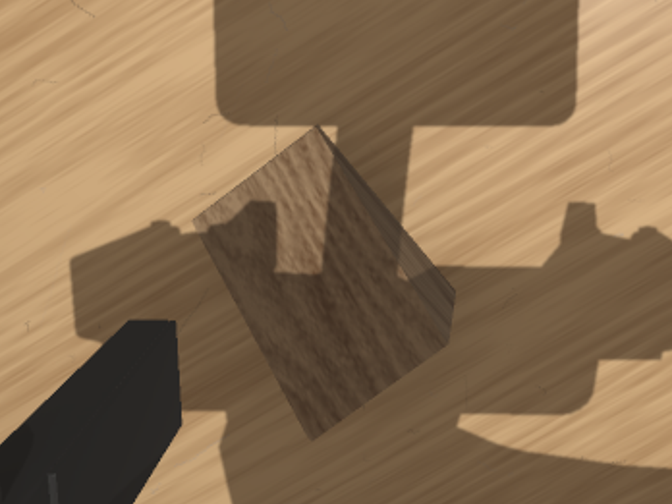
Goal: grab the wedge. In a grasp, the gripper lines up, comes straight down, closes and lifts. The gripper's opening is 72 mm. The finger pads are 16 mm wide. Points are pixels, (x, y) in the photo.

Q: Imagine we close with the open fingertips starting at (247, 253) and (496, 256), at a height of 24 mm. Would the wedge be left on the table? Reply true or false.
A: true
